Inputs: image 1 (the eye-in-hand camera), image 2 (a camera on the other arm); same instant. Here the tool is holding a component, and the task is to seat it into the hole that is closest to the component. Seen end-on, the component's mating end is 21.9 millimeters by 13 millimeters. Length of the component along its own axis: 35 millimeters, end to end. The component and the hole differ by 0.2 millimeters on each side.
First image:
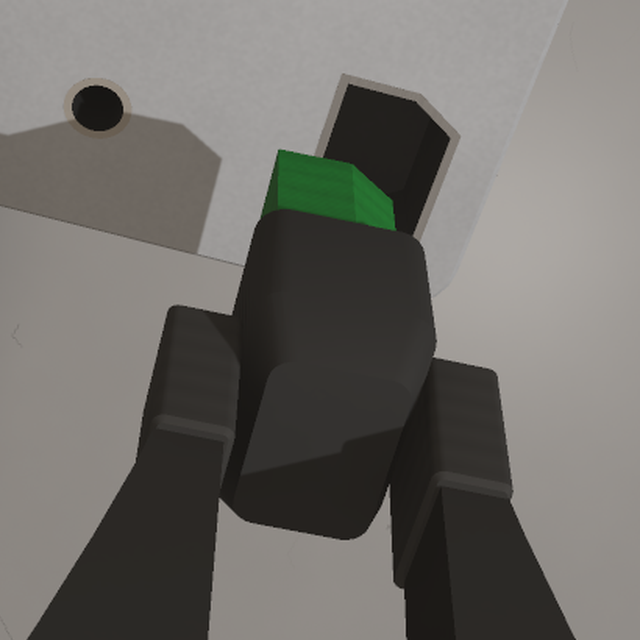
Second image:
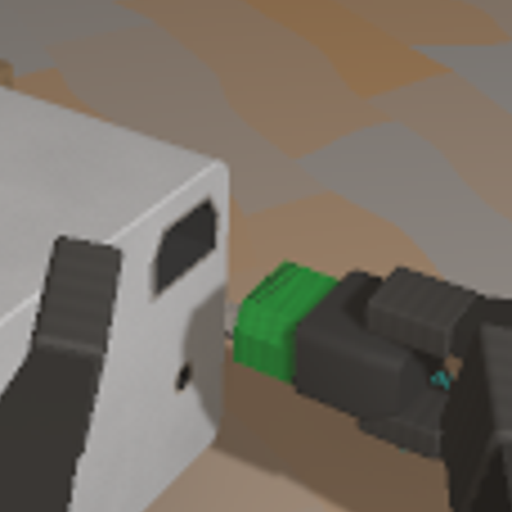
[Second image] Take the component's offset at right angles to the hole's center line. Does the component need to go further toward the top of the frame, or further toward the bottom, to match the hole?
Further toward the top
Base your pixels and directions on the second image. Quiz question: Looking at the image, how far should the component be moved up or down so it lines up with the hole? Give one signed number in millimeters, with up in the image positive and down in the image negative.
+6.0 mm
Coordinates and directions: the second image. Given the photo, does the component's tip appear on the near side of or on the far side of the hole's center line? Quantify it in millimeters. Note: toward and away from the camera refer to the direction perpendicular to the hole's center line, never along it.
far side, 4.3 mm
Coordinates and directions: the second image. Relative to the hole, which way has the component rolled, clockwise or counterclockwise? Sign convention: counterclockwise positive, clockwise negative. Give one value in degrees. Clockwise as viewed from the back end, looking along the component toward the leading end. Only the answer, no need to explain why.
3
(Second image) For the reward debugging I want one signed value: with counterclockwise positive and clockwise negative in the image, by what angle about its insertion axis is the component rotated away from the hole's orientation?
3°
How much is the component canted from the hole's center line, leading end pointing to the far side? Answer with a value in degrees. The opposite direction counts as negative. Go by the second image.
1
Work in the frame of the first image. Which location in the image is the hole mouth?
(374, 179)
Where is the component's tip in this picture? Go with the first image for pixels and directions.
(314, 248)
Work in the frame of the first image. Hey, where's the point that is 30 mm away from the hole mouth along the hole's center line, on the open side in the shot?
(383, 327)
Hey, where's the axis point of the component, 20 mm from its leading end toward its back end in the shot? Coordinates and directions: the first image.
(317, 357)
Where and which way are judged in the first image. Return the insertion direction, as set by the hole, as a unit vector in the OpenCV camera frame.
[0.05, -0.51, 0.86]
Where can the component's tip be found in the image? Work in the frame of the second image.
(263, 305)
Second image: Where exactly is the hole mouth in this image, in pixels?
(186, 243)
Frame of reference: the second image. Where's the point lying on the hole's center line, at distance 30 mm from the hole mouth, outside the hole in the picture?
(316, 292)
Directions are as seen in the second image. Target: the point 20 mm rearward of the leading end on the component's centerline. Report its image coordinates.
(352, 339)
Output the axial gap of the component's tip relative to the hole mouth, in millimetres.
18.7 mm
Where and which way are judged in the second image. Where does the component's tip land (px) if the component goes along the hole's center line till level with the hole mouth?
(184, 274)
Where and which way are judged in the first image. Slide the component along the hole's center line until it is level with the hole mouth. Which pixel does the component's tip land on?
(314, 162)
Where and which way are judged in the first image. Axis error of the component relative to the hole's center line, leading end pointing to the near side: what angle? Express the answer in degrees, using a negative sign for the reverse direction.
-1
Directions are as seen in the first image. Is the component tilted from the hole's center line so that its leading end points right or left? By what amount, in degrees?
left, 1°
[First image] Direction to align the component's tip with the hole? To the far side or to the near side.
far side
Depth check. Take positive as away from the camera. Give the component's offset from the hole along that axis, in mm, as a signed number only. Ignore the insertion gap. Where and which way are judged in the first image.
-2.6
